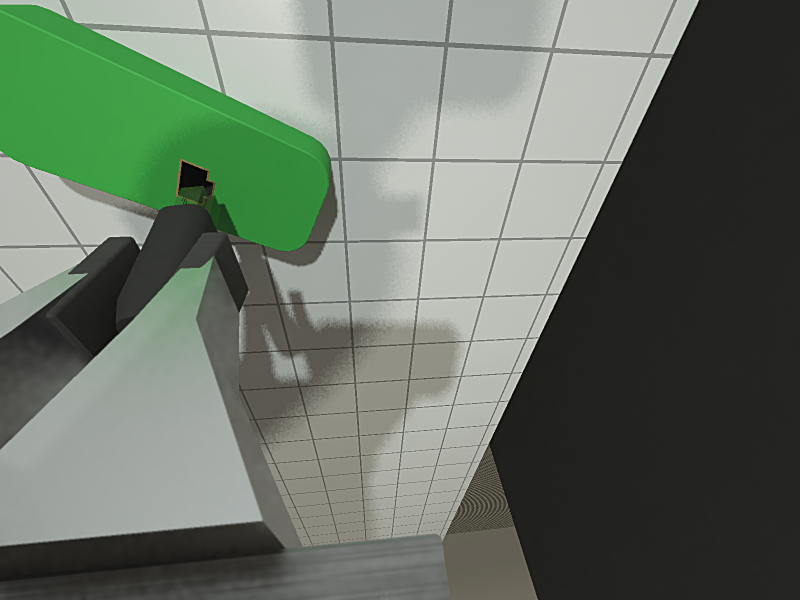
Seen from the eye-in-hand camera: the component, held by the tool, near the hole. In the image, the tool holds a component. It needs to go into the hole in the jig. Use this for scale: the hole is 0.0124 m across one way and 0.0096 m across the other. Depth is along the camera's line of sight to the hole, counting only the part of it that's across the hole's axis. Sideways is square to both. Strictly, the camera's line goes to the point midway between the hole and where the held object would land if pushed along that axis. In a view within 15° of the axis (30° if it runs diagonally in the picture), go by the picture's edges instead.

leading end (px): (200, 203)
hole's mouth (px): (192, 183)
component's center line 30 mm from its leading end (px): (181, 260)
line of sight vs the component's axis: 32 degrees
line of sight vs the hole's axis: 32 degrees
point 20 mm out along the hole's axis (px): (167, 211)
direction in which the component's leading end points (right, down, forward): [-0.24, -0.70, 0.67]
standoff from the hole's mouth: 5.0 mm
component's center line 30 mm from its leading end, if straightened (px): (161, 254)
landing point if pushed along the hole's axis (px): (205, 196)
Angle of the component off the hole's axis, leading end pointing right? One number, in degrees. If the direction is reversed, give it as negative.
-8
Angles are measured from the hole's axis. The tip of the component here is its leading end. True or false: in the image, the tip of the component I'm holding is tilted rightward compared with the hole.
False
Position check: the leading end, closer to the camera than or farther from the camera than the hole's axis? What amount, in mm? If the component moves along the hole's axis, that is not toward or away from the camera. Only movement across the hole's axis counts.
farther, 1.4 mm
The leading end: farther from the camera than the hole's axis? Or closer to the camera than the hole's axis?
farther
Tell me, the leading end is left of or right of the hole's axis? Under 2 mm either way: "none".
right
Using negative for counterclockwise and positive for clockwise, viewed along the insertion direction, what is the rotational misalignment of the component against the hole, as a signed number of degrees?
-28°
